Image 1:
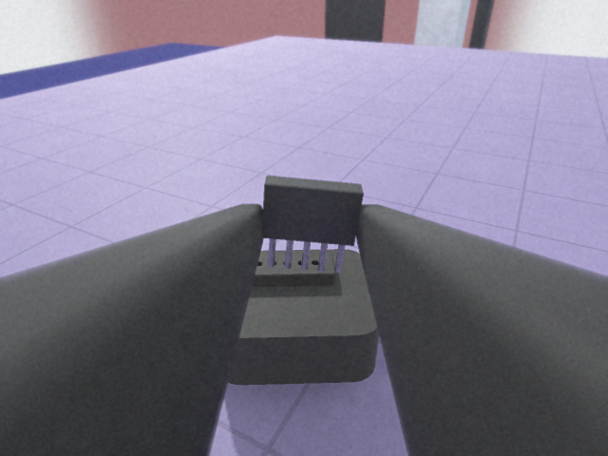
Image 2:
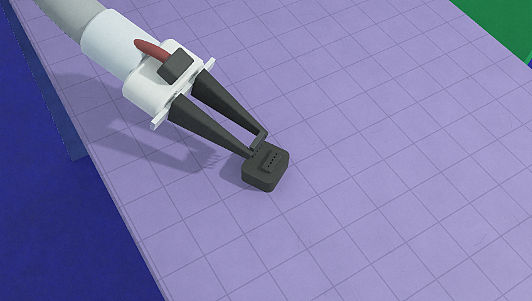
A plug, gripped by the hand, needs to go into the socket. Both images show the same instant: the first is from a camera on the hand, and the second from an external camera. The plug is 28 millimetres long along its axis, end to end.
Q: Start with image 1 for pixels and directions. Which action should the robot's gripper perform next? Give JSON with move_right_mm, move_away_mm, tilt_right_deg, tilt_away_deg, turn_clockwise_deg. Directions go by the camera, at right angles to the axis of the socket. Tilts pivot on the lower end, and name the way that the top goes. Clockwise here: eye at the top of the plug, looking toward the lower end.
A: {"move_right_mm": -5.6, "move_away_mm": 18.9, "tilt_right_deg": -6, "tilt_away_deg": -1, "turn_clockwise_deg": -2}
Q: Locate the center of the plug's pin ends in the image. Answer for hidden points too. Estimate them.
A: x=304, y=268
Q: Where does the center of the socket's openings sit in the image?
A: x=287, y=263
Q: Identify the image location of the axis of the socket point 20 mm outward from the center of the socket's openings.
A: x=285, y=214
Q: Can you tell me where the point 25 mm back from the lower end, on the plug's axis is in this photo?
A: x=313, y=194
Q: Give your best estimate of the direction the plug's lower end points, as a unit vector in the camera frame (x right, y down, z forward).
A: [-0.09, 0.86, 0.50]
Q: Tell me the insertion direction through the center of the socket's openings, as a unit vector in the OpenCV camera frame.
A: [0.01, 0.85, 0.53]
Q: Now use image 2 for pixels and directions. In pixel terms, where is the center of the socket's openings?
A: x=272, y=159
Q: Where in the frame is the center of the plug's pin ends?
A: x=257, y=151
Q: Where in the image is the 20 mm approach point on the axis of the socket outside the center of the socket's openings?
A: x=273, y=150
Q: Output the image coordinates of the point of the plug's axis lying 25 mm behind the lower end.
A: x=257, y=140
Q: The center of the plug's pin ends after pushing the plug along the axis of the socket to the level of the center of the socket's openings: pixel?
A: x=256, y=156
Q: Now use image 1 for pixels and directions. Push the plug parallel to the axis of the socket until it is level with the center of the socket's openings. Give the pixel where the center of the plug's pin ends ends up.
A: x=304, y=298
